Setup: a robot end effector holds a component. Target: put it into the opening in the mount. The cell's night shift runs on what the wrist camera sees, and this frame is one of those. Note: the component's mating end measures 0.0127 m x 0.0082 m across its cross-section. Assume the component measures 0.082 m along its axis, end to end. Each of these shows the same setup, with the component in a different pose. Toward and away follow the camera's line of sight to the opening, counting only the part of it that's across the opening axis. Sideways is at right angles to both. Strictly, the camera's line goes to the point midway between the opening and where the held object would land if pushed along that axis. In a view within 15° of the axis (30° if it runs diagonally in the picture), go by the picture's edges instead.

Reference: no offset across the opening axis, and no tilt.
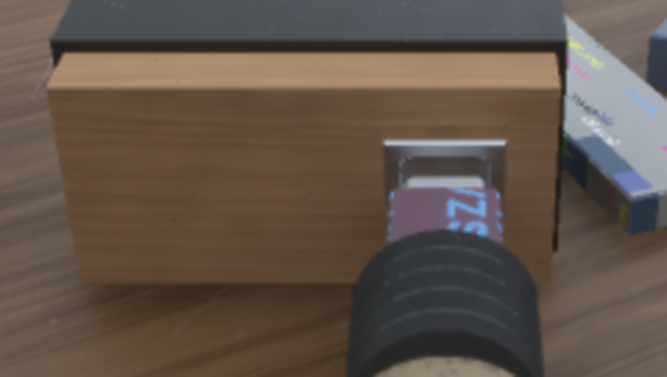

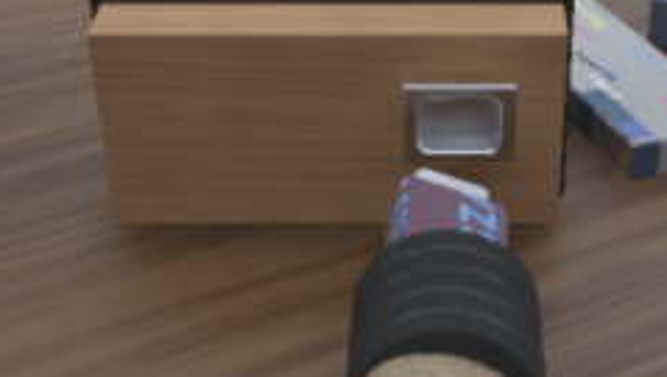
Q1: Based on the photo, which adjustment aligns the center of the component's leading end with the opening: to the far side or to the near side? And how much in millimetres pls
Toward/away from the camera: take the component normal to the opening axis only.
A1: 0.4 mm to the near side
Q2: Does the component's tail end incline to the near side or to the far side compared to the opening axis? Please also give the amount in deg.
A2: 0°
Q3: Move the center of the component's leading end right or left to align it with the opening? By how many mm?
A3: 2.4 mm right
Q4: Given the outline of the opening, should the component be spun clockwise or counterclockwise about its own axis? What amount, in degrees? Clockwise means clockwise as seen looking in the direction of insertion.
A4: 21° counterclockwise
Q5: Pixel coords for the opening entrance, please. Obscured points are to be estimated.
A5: (459, 126)

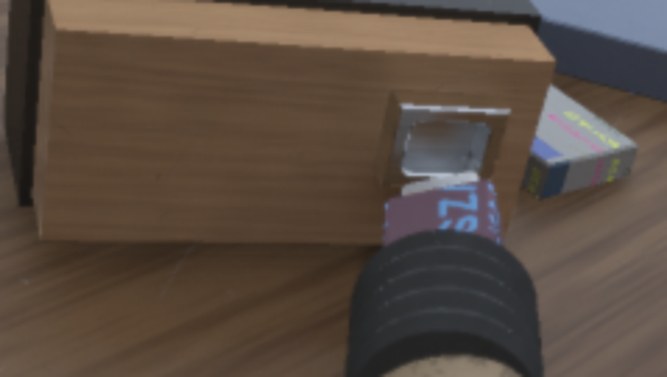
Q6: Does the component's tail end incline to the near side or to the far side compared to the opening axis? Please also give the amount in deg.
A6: 12° to the near side
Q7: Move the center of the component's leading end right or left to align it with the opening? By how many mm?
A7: 4.5 mm right
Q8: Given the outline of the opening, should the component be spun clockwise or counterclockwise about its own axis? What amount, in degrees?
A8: 26° clockwise
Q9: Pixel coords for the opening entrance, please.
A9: (446, 149)

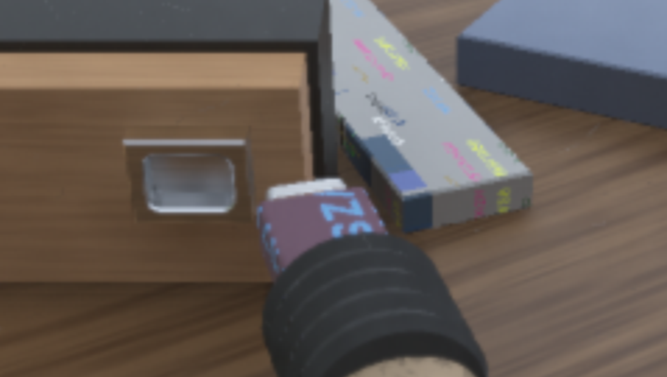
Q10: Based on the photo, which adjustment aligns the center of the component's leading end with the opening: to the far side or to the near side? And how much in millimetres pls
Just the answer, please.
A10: 7.0 mm to the far side
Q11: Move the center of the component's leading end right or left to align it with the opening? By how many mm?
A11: 19.1 mm left
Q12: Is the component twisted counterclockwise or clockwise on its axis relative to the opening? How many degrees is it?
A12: 0°
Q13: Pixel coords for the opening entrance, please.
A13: (188, 183)

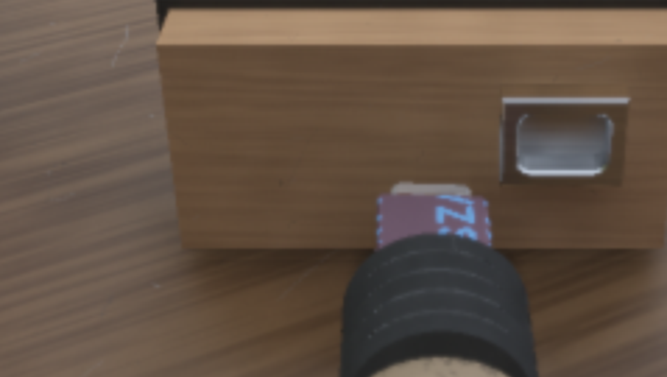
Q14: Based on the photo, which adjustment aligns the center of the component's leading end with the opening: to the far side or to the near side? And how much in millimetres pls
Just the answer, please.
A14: 8.0 mm to the near side
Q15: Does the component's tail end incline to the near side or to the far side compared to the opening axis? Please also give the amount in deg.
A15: 1° to the near side
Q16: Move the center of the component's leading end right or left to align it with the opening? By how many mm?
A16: 22.2 mm right
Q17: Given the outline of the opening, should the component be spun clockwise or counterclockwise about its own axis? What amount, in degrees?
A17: 3° counterclockwise
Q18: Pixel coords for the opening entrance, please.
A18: (563, 144)

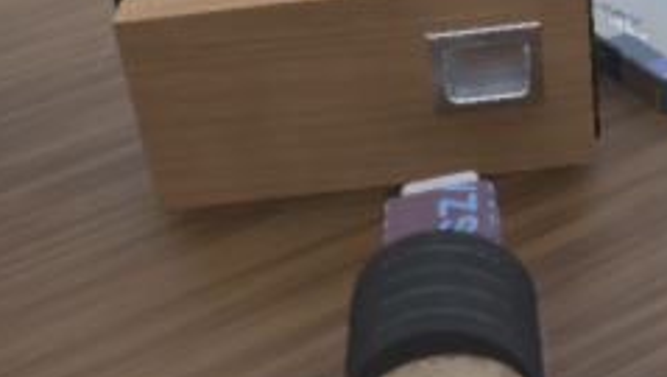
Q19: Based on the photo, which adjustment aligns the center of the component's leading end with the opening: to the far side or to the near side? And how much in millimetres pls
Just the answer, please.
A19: 8.2 mm to the near side
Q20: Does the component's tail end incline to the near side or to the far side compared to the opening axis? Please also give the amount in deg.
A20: 1° to the far side
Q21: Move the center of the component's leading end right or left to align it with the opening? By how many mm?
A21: 9.0 mm right
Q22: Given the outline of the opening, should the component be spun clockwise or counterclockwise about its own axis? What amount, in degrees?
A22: 7° clockwise
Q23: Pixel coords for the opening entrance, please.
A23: (487, 71)

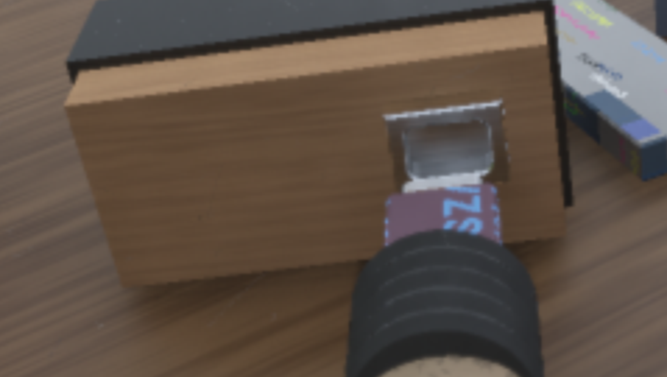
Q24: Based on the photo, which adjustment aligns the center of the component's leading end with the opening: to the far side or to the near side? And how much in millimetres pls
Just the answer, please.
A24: 0.2 mm to the near side
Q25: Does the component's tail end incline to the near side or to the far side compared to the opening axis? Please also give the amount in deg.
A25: 0°
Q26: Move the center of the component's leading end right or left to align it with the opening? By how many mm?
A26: 0.7 mm right
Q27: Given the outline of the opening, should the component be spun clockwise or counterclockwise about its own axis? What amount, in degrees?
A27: 0°
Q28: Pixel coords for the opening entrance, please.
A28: (448, 151)

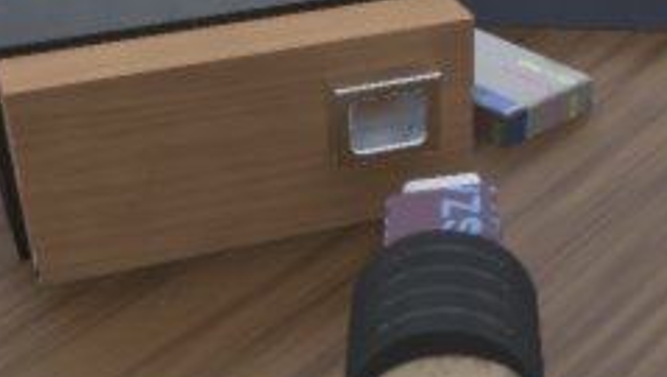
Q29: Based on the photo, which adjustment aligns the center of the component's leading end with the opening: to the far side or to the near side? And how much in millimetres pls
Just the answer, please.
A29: 2.6 mm to the far side
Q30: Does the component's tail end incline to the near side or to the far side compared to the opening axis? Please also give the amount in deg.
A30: 13° to the near side
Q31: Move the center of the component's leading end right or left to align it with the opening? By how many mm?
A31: 0.7 mm right
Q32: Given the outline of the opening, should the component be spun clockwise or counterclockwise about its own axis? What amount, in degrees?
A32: 8° clockwise
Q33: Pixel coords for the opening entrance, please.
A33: (389, 122)
